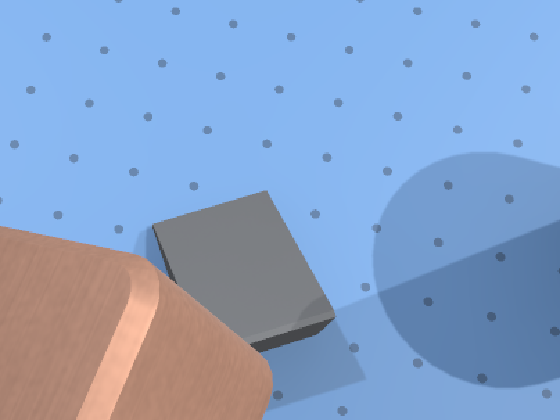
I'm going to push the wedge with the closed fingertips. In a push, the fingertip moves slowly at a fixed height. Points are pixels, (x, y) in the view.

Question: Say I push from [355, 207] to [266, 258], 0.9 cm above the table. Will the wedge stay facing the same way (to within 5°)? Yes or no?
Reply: No
